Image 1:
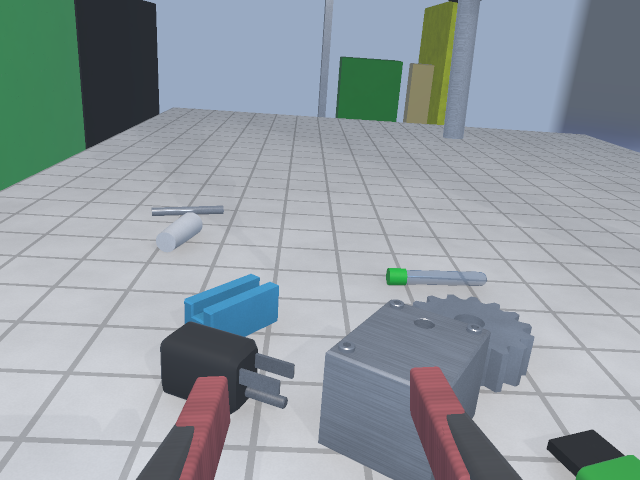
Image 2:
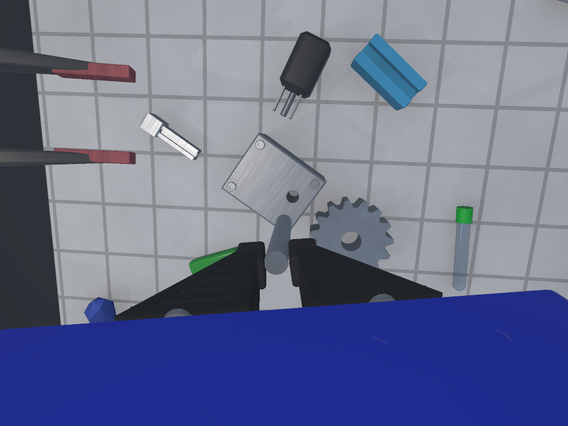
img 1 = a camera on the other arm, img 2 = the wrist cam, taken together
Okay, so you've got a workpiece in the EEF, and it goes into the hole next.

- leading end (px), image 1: [452, 137]
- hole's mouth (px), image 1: [424, 323]
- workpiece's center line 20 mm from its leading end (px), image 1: [459, 78]
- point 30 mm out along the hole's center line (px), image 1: [434, 253]
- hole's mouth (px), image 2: [292, 196]
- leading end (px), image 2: [283, 222]
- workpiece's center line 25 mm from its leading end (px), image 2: [281, 235]
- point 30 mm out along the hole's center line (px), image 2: [290, 204]
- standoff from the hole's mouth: 0.0745 m
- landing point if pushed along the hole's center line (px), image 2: [291, 196]
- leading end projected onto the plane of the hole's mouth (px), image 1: [424, 324]
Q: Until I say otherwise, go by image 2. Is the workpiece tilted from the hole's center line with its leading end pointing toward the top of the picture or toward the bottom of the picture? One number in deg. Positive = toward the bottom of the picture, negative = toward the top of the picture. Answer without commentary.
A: 1
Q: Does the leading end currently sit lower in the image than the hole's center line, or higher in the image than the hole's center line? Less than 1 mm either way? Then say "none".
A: none
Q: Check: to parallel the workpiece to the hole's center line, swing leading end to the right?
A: yes
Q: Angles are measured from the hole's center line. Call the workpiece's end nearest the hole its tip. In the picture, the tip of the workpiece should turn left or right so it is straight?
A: right
